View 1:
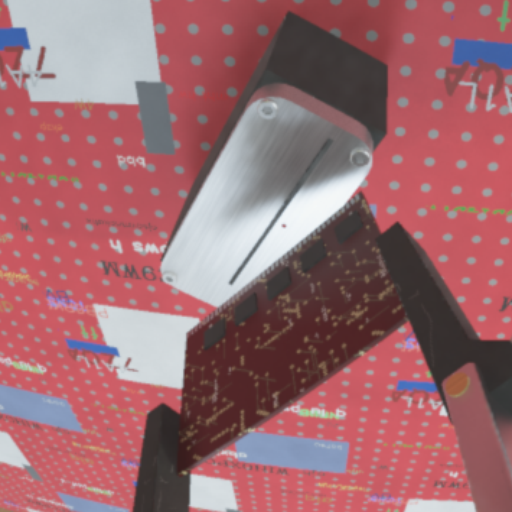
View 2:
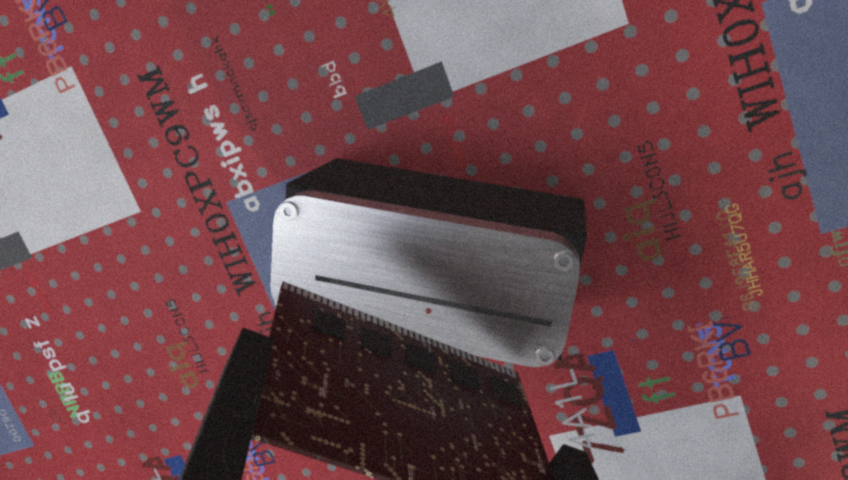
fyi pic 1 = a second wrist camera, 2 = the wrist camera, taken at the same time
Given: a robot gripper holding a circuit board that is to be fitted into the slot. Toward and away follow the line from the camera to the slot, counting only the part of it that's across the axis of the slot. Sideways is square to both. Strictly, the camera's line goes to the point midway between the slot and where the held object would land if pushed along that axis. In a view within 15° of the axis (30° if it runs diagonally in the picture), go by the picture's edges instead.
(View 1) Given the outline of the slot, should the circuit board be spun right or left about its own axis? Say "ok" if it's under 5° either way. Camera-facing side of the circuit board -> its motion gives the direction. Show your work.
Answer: Across its leading end, its midline runs from (191, 330) to (358, 195)
Matched to the slot, that would run from (222, 347) to (325, 172)
So it's rolled about 20° right
Final answer: left
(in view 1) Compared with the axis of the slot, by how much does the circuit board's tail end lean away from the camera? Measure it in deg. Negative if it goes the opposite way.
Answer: -15
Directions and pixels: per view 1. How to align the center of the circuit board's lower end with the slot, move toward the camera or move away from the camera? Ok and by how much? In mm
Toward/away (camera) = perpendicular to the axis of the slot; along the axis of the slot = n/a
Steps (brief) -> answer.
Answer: View 1: leading end at (270, 267), slot at (274, 220)
View 2: leading end at (405, 330), slot at (429, 300)
Let g be the gap along the axis, d the offset away from view 1's camera, and s the offset to the right in view 1
s ≈ 2.3 mm
In view 1 it looks 15.4 mm out along the axis: 0.67 g + 0.75 d - 0.01 s = 15.4
In view 2 it looks -2.3 mm across the axis (right is positive): -0.81 d + 0.59 s = -2.3
Solving: g = 18.0 mm, d = 4.5 mm
Final answer: toward, 4.5 mm
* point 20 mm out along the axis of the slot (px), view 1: (264, 260)
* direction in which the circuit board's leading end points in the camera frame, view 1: [-0.08, -0.42, 0.91]
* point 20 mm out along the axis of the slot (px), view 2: (416, 325)
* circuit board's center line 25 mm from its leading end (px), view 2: (409, 380)
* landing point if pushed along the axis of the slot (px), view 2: (418, 307)
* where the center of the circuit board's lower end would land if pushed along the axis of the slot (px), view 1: (278, 231)
